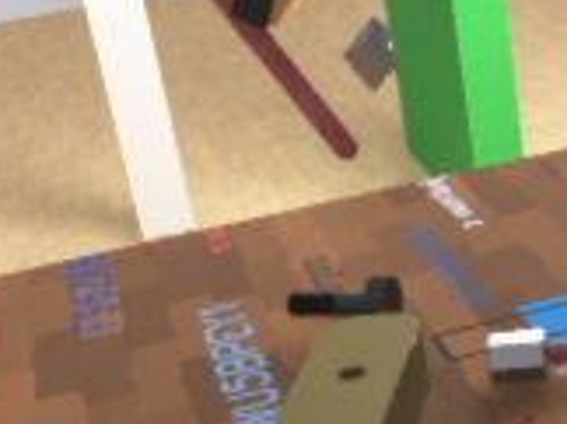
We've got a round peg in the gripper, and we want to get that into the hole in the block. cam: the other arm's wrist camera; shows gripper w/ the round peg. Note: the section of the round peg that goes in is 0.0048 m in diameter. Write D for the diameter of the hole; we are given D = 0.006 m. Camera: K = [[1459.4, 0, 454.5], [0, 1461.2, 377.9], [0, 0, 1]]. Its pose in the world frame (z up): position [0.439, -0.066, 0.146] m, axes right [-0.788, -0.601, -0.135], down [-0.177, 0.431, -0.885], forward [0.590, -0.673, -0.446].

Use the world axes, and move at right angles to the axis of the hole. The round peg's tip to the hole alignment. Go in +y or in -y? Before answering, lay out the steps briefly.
Move right ≈ -8.0 mm, along [-0.71, -0.70, 0.00]
Move away from the camera ≈ -3.4 mm, along [0.70, -0.71, 0.00]
y: -8.0 × -0.7 + -3.4 × -0.71 = 8.0 mm
Answer: +y
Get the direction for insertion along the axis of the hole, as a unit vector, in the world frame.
[0.00, 0.00, -1.00]
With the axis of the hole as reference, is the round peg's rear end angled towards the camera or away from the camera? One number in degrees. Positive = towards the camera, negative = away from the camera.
-12
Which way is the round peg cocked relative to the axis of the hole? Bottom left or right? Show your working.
Bottom at [353, 157]
30 mm back along its center line: [254, 33]
If it were straight, that would be at [326, 3]
The difference has a component of 77.2 px left
At about 5.33 px/mm, that's 77.2 / 5.33 = 14.5 mm
Its rear end leans asin(14.5 / 30) = 29° that way, so its bottom points right
Answer: Right
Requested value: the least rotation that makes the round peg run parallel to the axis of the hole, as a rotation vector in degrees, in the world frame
[13, -28, 0]
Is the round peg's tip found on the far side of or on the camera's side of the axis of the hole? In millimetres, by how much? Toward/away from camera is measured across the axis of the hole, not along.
Far side, 3.4 mm
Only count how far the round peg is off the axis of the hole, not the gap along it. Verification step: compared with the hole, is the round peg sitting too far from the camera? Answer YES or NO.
YES
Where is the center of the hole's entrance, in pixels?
[352, 373]
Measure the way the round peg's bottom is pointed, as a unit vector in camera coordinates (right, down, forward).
[0.61, 0.75, 0.24]
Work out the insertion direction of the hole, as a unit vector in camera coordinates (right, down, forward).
[0.14, 0.89, 0.45]
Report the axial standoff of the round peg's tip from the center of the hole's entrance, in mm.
44.2 mm
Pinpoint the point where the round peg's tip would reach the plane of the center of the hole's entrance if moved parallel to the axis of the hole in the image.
[388, 359]
